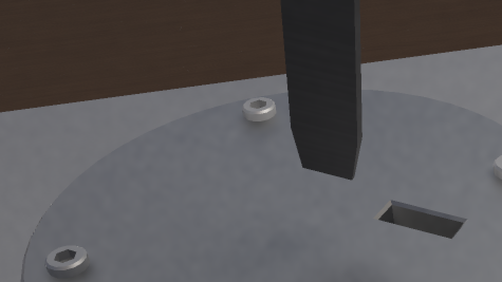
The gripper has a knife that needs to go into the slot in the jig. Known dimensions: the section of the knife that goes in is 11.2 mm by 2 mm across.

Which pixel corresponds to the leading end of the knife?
(328, 172)
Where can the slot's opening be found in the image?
(420, 218)
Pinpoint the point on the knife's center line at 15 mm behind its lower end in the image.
(324, 95)
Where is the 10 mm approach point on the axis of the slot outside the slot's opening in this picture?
(416, 170)
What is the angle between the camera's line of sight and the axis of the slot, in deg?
55
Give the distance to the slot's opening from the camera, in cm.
17.4 cm
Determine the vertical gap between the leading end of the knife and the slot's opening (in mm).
12.3
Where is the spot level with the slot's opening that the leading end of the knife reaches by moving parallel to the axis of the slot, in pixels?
(337, 233)
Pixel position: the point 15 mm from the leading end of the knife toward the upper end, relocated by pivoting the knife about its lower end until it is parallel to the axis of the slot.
(315, 89)
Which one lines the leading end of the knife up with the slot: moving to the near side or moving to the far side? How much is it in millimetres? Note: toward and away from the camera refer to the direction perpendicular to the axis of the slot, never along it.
1.6 mm to the far side
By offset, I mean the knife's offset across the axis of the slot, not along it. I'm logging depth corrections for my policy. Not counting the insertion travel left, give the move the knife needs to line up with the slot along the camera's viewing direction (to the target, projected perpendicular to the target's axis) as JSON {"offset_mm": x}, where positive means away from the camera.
{"offset_mm": 1.6}
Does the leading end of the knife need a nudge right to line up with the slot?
Yes
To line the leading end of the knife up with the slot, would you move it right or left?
Right
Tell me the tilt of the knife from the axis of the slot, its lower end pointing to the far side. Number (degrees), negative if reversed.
+7
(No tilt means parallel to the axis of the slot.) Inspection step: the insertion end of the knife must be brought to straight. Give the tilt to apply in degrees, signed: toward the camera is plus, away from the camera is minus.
7°
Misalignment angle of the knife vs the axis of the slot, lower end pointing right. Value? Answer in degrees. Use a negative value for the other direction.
-5
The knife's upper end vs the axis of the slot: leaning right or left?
Right
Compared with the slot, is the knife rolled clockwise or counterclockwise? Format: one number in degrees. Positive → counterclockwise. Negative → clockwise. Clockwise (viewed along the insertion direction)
+8
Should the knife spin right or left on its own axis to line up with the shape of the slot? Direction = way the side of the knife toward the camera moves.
Left
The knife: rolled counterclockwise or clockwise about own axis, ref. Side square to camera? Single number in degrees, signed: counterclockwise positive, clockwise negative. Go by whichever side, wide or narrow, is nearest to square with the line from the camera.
-25
